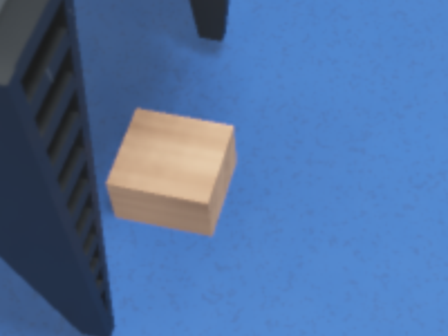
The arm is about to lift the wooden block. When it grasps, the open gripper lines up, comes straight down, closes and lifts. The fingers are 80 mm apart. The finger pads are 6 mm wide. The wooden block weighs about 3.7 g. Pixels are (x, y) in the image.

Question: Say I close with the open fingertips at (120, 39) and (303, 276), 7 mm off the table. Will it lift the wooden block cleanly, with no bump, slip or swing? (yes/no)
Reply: no
